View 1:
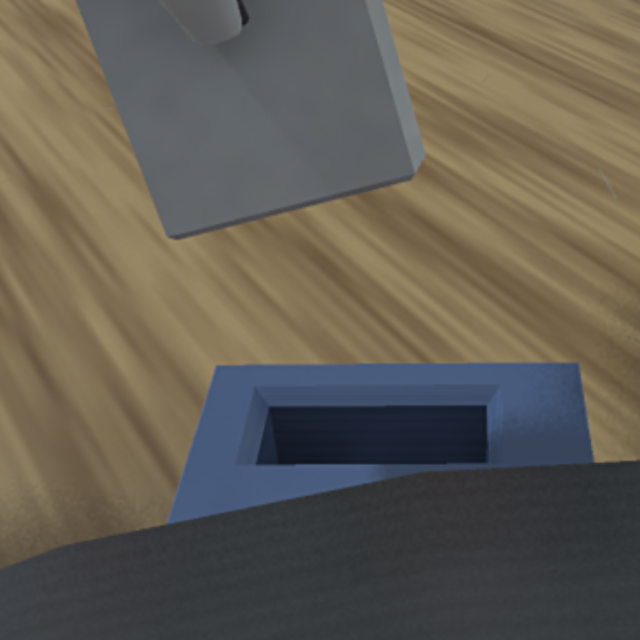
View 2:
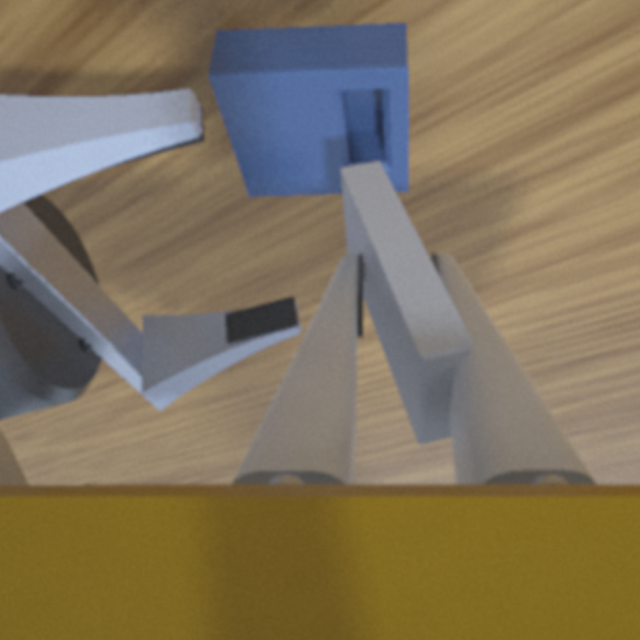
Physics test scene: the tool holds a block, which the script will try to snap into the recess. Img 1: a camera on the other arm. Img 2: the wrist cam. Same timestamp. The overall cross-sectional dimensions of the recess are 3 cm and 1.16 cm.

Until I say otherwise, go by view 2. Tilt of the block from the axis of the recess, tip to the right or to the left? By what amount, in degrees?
Left, 15 deg

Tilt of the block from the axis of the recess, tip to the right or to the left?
Left

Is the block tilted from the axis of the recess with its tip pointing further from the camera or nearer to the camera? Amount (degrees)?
Further, 16 deg

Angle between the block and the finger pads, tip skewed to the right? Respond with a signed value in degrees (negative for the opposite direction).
-15

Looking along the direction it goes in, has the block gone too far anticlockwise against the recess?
No

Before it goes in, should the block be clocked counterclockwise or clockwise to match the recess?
counterclockwise

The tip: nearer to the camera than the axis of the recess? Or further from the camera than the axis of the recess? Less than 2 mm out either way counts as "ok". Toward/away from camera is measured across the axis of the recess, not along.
Nearer

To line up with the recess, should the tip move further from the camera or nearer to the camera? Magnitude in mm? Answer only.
Further, 6.1 mm

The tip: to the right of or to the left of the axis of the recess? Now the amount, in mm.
Left, 0.5 mm

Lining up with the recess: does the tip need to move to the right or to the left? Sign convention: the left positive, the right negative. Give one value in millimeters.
-0.5

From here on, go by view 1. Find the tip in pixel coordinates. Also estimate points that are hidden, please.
x=300, y=201

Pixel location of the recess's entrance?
x=374, y=422

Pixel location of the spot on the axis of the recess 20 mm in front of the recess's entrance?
x=363, y=297

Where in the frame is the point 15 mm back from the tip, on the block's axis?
x=255, y=66

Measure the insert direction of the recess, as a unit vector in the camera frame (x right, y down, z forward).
[0.02, 0.79, 0.61]

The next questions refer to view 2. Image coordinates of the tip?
x=362, y=209

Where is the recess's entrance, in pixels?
x=364, y=133

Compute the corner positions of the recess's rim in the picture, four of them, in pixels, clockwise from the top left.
x=340, y=95, x=382, y=93, x=385, y=166, x=349, y=168

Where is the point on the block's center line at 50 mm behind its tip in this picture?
x=423, y=349

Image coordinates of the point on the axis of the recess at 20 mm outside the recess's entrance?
x=364, y=185

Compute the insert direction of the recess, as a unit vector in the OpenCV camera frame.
[0.00, -0.85, 0.52]

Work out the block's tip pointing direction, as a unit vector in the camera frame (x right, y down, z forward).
[-0.26, -0.65, 0.71]

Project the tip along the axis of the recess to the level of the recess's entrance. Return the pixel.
x=363, y=118

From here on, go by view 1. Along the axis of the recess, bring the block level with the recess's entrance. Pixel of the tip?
x=327, y=423
